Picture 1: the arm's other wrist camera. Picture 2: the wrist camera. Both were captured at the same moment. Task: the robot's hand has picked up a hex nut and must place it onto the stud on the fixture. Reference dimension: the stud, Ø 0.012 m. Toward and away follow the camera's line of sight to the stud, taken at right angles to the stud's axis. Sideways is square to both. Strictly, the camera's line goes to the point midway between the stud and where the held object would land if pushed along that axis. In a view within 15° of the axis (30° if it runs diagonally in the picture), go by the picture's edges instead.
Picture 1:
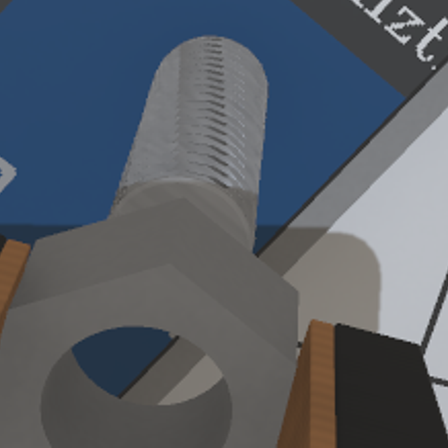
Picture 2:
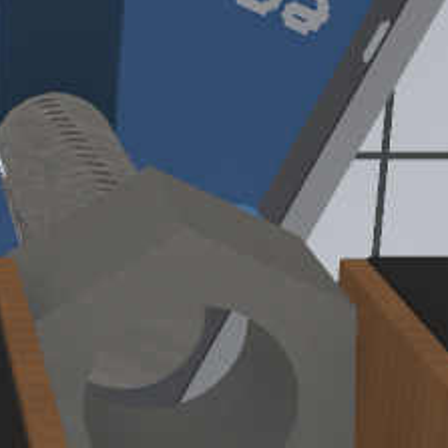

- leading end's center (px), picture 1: [154, 330]
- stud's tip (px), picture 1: [177, 246]
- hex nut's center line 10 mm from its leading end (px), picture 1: [137, 409]
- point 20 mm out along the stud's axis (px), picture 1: [146, 392]
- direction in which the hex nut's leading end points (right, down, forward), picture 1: [-0.03, -0.26, 0.96]
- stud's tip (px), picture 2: [126, 318]
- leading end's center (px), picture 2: [152, 322]
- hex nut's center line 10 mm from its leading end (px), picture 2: [189, 403]
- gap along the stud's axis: 7.0 mm
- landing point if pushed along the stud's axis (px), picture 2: [130, 274]
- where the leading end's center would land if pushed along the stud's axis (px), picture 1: [164, 283]
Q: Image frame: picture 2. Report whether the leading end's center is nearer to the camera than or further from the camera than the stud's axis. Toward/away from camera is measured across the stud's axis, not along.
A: nearer
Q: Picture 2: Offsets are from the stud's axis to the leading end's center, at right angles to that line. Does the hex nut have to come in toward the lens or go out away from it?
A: out
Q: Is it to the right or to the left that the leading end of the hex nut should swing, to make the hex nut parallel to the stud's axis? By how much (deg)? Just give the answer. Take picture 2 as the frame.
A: 0 degrees
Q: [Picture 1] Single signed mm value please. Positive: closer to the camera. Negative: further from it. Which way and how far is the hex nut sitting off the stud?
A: -3.3
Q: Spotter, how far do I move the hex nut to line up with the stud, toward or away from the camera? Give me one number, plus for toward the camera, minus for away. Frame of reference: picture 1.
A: +3.3 mm
